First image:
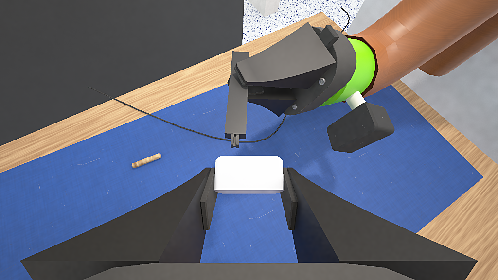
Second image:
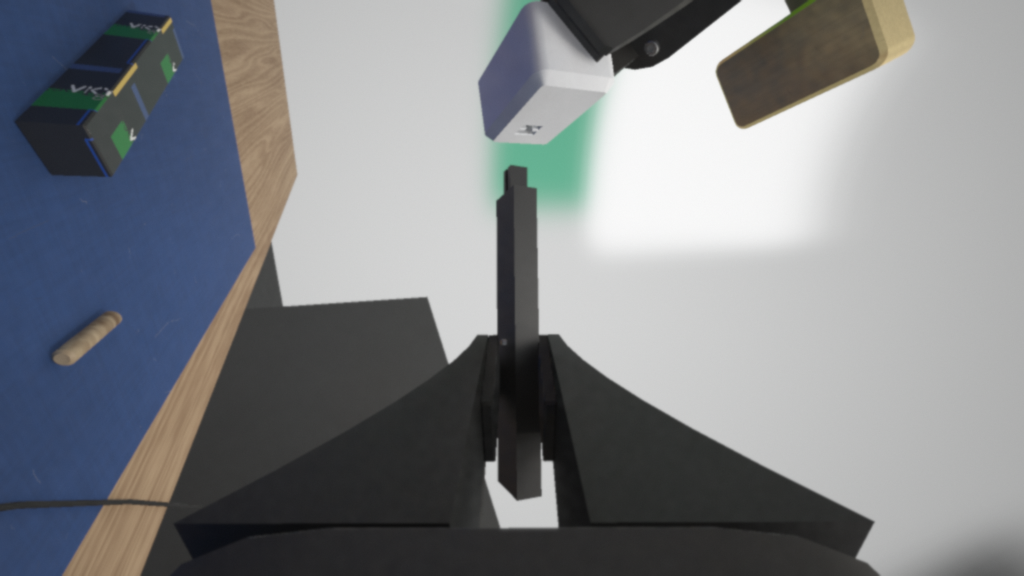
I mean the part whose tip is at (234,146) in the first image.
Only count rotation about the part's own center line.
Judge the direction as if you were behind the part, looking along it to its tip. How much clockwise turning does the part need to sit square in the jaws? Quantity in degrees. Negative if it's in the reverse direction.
-22.9

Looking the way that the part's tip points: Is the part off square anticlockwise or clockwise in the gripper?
Clockwise

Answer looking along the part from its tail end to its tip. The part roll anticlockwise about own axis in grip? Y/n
No

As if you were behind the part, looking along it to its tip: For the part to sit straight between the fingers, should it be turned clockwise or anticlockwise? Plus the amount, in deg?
Anticlockwise, 22.9°
